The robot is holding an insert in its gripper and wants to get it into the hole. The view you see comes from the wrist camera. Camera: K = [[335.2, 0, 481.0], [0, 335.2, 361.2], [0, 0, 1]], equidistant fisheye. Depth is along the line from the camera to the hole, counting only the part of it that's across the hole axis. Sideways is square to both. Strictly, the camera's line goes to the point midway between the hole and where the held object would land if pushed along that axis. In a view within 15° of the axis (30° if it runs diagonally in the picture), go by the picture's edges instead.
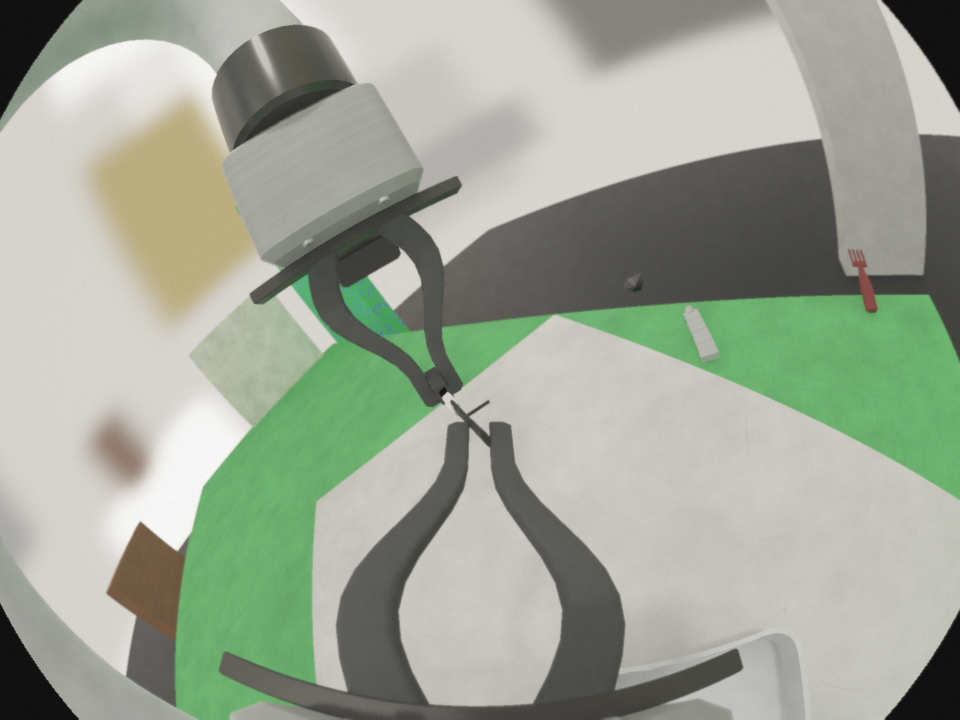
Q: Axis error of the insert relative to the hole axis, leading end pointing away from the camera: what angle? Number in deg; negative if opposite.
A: 1.3

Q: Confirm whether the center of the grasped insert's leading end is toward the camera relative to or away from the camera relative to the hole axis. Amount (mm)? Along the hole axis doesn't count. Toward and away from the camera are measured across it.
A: 0 mm

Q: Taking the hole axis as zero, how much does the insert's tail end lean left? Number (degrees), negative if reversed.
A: -5.2
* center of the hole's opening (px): x=444, y=394
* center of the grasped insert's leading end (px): x=447, y=399
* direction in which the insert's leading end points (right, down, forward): [-0.39, -0.21, 0.90]
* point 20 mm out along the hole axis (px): x=456, y=413
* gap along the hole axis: 6 mm
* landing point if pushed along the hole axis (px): x=444, y=394
